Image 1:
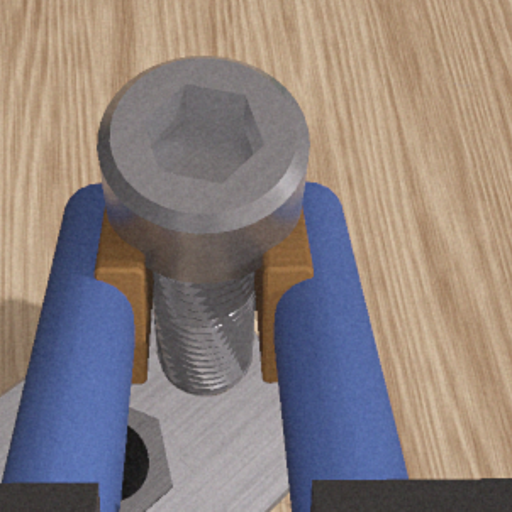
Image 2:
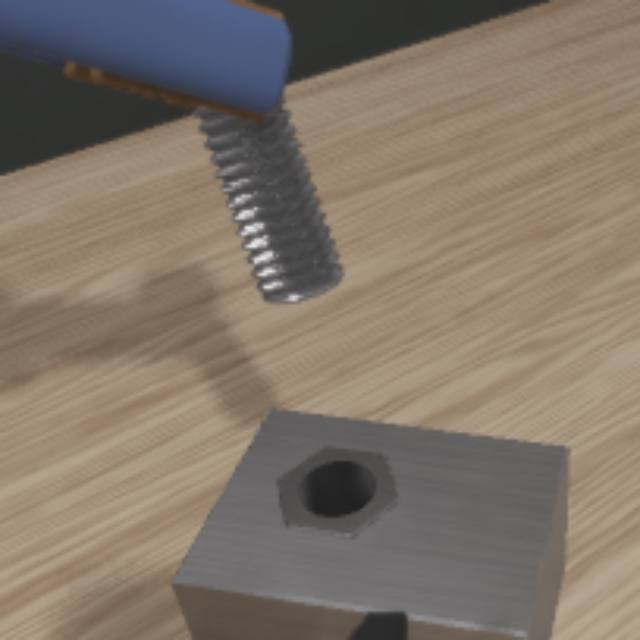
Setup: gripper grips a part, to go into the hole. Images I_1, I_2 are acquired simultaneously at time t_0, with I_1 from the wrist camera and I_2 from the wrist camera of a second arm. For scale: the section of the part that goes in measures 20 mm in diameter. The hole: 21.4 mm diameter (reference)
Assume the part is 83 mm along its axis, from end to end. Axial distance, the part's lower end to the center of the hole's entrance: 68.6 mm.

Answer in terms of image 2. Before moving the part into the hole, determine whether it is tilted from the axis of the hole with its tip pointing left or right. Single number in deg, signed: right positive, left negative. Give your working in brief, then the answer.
Tip at (304, 287)
30 mm back along its center line: (258, 158)
If it were straight, that would be at (282, 167)
The difference has a component of 22.4 px left
At about 4.91 px/mm, that's 22.4 / 4.91 = 4.6 mm
Its upper end leans asin(4.6 / 30) = 9° that way, so its tip points right
=> 9

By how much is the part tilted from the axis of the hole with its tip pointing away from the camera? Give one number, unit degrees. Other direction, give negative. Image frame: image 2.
-16

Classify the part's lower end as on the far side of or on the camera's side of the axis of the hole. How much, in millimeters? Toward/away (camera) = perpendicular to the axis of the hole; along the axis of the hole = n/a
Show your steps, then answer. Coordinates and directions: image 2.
Image 2: tip at (304, 287), hole at (337, 488)
Image 1: tip at (204, 352), hole at (108, 459)
Let g be the gap along the axis, d the offset away from image 2's camera, and s the offset to the right in image 2
s ≈ 0.9 mm
In image 2 it looks 45.9 mm out along the axis: 0.7 g + 0.71 d = 45.9
In image 1 it looks 2.9 mm across the axis (right is positive): -0.98 d - 0.22 s = 2.9
Solving: g = 68.8 mm, d = -3.2 mm
=> Camera's side, 3.2 mm
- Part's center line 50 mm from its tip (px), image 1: (204, 239)
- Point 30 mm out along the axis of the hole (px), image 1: (140, 417)
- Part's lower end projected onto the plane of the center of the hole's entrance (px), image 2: (342, 495)
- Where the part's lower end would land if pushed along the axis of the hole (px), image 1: (121, 461)
